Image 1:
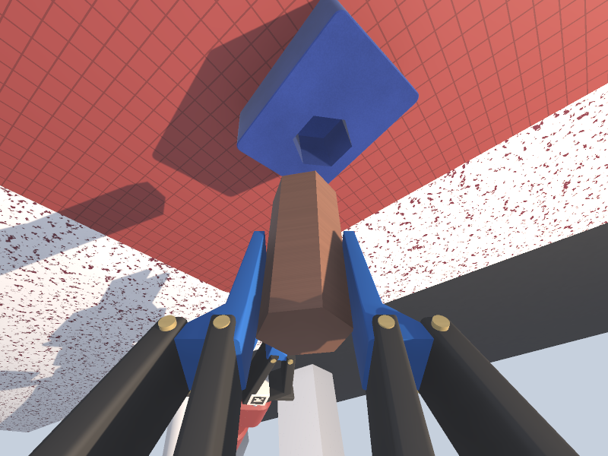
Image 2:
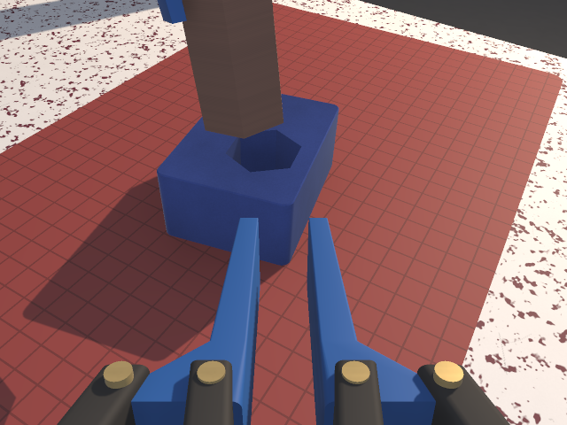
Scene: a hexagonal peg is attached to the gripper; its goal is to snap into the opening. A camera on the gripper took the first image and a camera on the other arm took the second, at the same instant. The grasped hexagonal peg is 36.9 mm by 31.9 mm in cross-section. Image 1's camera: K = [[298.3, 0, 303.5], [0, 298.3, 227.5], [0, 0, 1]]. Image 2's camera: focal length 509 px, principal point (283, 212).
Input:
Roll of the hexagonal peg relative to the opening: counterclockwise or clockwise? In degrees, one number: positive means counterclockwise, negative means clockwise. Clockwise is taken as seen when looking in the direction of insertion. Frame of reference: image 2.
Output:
+21

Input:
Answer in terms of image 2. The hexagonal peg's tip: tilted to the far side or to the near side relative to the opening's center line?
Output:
Near side

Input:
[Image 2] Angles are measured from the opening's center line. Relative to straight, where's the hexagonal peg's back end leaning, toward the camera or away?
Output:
It's leaning away from the camera.

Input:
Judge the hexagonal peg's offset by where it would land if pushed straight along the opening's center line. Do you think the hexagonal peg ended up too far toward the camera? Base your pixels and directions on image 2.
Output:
Yes

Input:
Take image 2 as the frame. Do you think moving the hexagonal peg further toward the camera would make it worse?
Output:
Yes
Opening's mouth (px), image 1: (323, 143)
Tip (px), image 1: (304, 196)
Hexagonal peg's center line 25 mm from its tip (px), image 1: (304, 225)
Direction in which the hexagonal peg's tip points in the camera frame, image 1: [0.00, -0.67, 0.74]
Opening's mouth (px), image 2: (264, 149)
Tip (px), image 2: (244, 115)
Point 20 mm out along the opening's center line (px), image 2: (264, 114)
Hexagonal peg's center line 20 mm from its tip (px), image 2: (237, 70)
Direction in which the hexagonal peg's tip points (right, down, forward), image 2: [0.08, 0.76, 0.64]
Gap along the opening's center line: 31 mm
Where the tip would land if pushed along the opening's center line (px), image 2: (245, 174)
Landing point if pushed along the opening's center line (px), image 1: (299, 165)

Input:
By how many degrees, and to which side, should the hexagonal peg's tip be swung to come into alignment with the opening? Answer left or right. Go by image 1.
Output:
5 degrees, left
